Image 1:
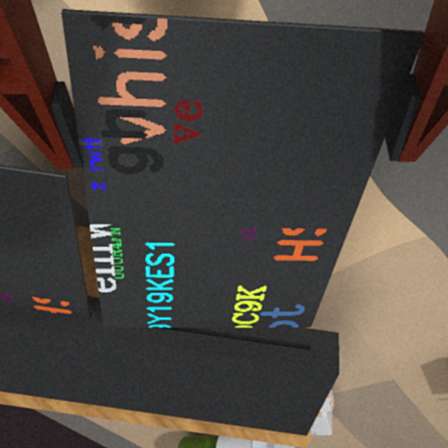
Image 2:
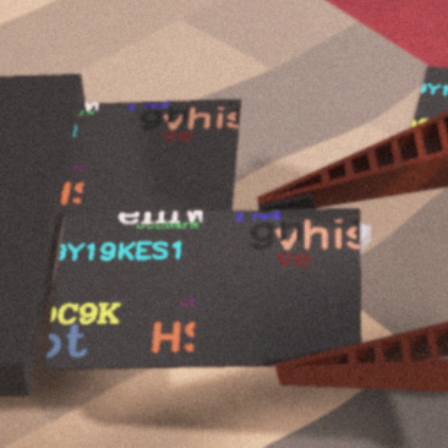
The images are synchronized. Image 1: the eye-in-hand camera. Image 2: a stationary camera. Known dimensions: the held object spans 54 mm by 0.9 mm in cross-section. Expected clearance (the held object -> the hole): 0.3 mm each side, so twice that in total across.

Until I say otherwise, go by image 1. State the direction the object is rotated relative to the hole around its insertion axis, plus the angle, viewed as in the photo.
counterclockwise, 10°
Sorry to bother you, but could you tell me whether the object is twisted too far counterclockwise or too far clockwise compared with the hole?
Counterclockwise
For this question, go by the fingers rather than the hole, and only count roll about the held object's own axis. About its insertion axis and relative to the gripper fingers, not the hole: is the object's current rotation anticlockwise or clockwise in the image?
anticlockwise
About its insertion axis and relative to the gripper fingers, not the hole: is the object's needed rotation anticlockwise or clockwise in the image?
clockwise
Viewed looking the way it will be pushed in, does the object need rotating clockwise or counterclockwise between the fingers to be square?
clockwise
